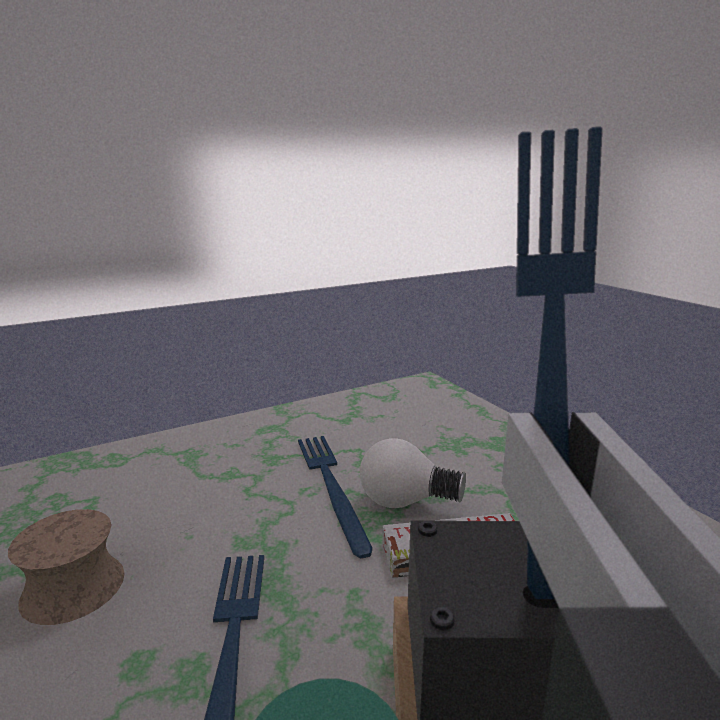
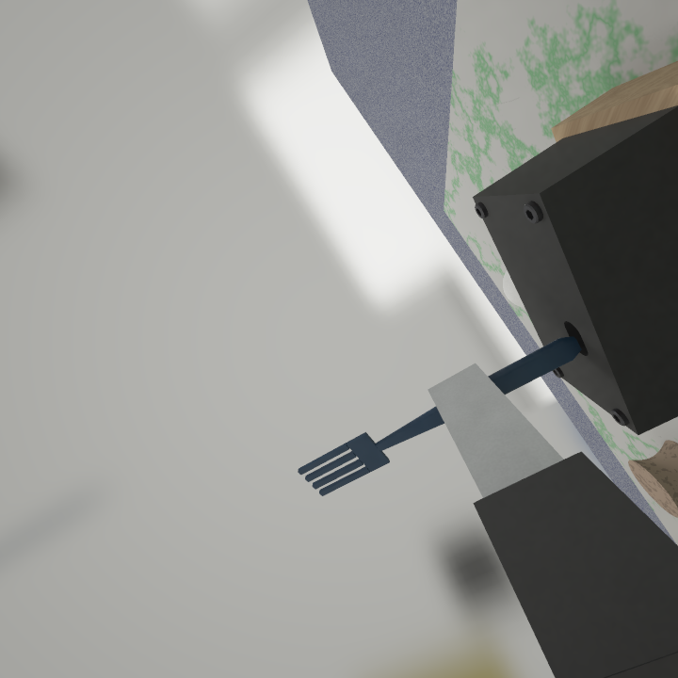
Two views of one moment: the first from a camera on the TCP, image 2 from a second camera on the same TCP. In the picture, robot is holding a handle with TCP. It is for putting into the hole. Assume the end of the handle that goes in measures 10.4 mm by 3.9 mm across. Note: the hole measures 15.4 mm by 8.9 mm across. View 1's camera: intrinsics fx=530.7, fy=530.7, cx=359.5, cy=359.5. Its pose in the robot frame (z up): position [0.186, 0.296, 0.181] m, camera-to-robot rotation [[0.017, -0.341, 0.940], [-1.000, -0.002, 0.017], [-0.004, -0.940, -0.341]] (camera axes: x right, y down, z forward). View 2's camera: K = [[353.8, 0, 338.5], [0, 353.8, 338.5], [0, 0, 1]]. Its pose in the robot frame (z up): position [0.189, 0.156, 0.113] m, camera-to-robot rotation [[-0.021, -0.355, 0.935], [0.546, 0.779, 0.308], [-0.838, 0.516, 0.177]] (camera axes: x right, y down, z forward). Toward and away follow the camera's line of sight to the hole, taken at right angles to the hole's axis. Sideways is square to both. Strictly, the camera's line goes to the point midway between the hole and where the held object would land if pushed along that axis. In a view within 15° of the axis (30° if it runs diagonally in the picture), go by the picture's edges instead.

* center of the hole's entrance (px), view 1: [549, 596]
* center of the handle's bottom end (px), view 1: [544, 596]
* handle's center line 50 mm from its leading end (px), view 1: [550, 434]
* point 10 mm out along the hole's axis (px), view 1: [554, 568]
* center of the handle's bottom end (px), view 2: [577, 343]
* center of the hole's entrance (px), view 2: [575, 338]
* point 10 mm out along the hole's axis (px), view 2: [550, 352]
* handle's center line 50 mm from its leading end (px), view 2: [454, 407]
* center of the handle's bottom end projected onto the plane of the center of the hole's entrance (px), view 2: [578, 342]
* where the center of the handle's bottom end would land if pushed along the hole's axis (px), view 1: [544, 597]
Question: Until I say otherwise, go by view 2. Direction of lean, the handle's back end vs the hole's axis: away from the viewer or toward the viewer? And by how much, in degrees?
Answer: away, 6°
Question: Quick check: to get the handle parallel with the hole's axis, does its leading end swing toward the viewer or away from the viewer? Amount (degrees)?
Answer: away, 6°
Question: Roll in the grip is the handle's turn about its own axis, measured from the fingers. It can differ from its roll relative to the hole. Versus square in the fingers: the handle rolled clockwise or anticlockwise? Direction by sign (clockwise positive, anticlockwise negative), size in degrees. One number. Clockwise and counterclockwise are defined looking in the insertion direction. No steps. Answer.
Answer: 2
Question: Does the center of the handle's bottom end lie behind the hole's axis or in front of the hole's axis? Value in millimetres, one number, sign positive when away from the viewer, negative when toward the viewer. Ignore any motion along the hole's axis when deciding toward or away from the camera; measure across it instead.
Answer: 1
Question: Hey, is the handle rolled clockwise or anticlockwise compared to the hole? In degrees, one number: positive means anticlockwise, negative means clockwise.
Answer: -1
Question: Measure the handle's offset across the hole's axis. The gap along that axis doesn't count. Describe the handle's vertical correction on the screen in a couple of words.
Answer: Move it up
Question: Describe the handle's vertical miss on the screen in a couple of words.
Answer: Too far down
